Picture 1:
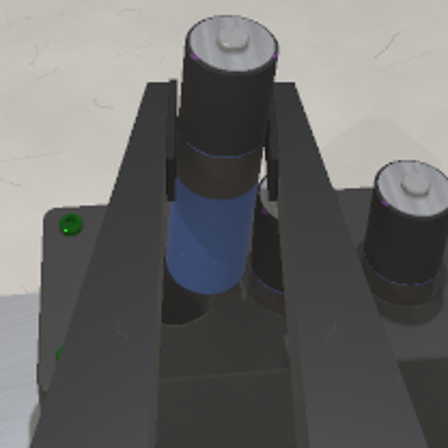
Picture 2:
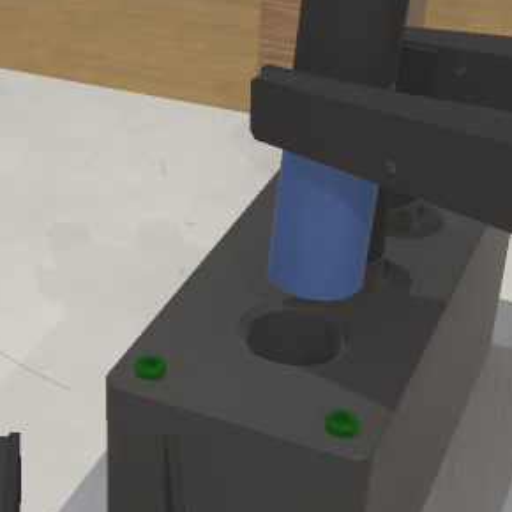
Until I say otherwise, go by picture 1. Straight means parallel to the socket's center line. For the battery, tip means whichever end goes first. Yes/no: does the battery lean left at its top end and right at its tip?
no
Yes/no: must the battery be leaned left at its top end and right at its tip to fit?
yes
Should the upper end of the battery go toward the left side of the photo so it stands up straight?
Yes
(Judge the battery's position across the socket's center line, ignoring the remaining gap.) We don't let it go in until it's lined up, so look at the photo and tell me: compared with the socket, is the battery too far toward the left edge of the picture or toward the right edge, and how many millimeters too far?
Toward the right edge, 6 mm
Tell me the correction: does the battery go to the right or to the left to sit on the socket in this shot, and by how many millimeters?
To the left, 6 millimeters
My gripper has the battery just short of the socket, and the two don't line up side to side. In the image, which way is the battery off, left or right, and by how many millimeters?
Right, 6 mm
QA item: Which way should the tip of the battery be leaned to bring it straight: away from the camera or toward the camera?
The tip should be leaned 1.6° toward the camera.
